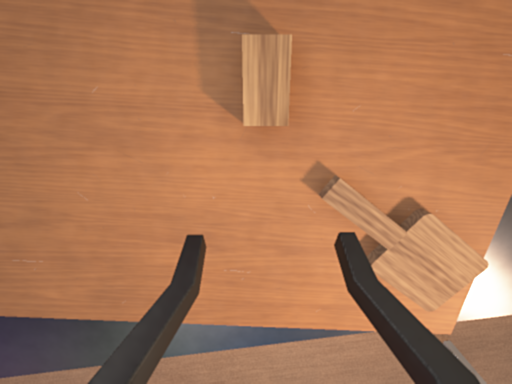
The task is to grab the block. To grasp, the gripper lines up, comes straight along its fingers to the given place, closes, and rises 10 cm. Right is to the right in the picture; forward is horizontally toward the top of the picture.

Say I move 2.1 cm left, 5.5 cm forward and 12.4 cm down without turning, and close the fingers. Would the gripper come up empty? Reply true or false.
true

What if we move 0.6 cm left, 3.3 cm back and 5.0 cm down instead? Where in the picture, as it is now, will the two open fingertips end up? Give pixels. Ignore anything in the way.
(213, 245) and (301, 244)

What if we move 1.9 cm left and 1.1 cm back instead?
(167, 260) and (295, 258)

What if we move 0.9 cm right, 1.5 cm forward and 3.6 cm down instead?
(228, 189) and (332, 188)

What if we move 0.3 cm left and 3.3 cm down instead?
(211, 213) and (314, 212)
